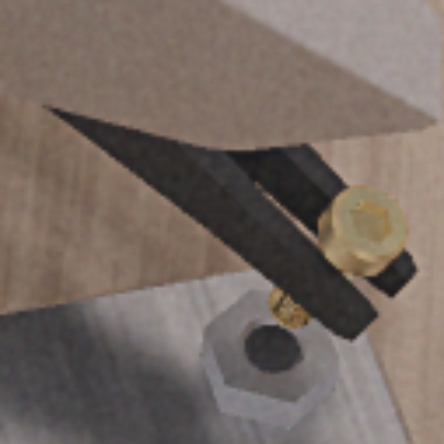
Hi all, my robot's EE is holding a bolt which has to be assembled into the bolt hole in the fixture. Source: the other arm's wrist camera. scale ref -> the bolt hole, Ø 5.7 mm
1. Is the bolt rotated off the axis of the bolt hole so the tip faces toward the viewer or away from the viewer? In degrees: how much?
7° away

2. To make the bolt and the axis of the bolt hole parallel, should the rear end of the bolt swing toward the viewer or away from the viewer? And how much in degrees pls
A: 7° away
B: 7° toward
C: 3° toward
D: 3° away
A

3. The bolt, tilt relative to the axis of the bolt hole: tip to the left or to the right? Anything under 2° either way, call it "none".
Left

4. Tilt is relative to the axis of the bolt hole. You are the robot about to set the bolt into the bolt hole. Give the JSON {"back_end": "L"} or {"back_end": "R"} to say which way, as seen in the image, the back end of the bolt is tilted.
{"back_end": "R"}
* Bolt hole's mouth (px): x=272, y=345
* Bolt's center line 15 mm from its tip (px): x=345, y=249
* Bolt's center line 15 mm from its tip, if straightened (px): x=307, y=220
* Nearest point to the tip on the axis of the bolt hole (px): x=278, y=315
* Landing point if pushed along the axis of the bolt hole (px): x=283, y=335

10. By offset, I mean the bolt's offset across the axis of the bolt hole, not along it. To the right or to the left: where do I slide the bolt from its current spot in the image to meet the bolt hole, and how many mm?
To the left, 0.9 mm

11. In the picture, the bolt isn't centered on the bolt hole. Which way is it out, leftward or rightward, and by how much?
Rightward, 0.9 mm
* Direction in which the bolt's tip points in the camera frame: [-0.50, 0.25, 0.83]
